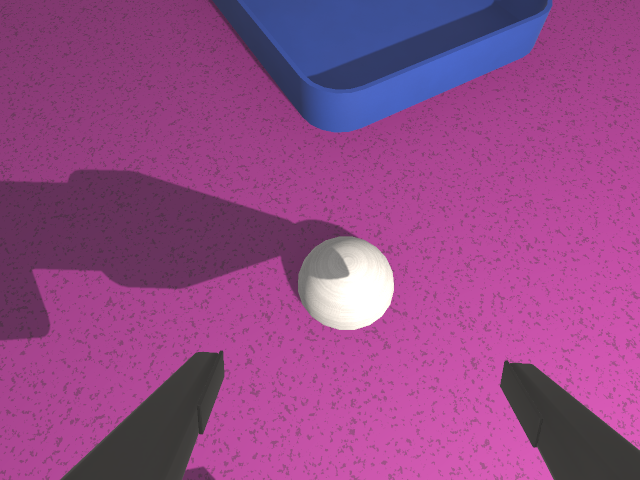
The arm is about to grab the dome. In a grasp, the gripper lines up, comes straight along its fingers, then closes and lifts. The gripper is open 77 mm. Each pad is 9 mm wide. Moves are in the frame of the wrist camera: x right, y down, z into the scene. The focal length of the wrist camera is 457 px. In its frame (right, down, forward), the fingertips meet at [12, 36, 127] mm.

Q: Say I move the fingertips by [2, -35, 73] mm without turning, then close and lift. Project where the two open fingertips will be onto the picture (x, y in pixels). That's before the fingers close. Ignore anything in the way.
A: [263, 238] and [440, 243]

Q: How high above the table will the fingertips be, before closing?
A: 28 mm

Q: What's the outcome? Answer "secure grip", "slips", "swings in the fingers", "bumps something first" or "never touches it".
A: never touches it

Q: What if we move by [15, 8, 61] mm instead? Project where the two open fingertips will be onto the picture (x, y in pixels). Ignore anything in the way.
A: [291, 342] and [480, 349]

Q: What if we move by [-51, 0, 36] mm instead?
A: [102, 336] and [318, 343]

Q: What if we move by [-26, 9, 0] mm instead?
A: [130, 395] and [407, 405]

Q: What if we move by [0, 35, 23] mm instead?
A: [238, 448] and [473, 457]

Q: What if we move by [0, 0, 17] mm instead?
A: [235, 348] and [479, 356]
